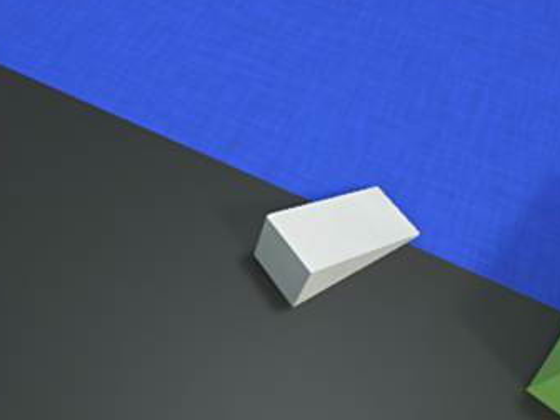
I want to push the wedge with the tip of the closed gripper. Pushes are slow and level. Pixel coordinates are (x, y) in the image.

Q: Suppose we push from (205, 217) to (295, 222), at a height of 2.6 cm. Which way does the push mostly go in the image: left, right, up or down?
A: right

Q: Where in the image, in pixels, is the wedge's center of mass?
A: (325, 242)

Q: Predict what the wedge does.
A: It slides along with almost no turn.
